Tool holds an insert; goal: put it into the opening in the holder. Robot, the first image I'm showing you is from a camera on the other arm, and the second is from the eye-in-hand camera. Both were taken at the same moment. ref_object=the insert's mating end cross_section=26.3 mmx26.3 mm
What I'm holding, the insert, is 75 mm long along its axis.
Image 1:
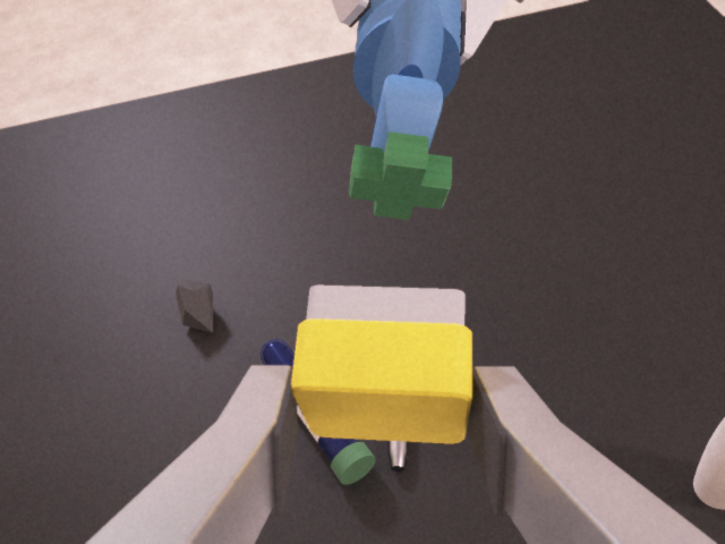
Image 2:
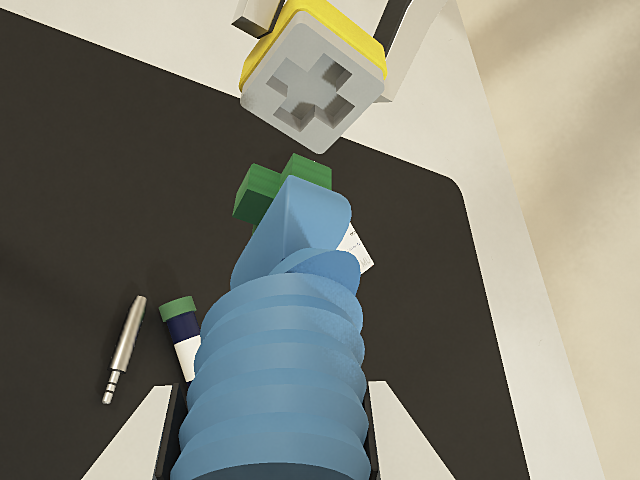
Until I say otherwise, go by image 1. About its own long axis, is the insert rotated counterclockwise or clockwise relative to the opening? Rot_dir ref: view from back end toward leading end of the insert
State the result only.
counterclockwise
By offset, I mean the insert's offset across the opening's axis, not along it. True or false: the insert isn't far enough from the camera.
False
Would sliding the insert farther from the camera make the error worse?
Yes
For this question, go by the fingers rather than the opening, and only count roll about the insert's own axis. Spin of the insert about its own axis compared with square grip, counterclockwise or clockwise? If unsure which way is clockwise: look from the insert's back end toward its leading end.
clockwise
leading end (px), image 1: (398, 193)
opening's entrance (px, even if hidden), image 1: (389, 319)
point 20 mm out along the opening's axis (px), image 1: (393, 245)
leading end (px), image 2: (290, 193)
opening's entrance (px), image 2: (311, 95)
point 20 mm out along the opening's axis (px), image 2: (309, 132)
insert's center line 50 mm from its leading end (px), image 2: (277, 363)
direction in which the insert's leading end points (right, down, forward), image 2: [0.02, -0.72, 0.69]
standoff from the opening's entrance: 0.0399 m
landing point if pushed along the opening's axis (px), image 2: (297, 110)
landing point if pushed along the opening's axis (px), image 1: (390, 331)
